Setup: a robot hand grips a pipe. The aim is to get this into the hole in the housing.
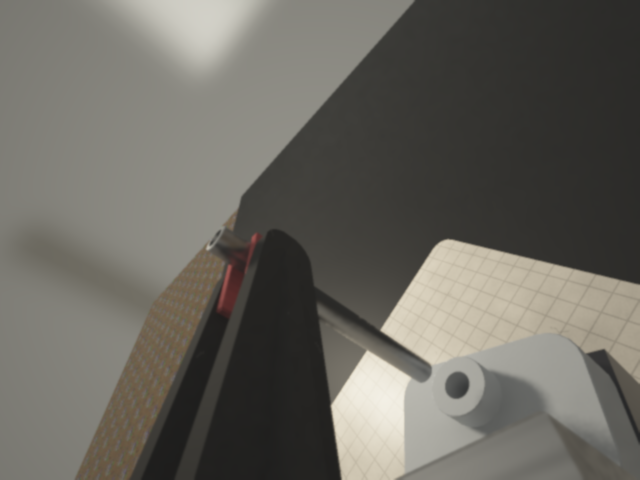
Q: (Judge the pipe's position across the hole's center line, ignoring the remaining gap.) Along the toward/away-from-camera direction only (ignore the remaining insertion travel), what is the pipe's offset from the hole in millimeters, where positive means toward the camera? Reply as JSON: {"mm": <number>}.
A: {"mm": -4.7}

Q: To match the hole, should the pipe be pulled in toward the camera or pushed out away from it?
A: Pulled in

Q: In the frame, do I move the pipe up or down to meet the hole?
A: up

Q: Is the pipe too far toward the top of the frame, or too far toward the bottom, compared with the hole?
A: Too far toward the bottom

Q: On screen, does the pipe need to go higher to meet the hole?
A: Yes
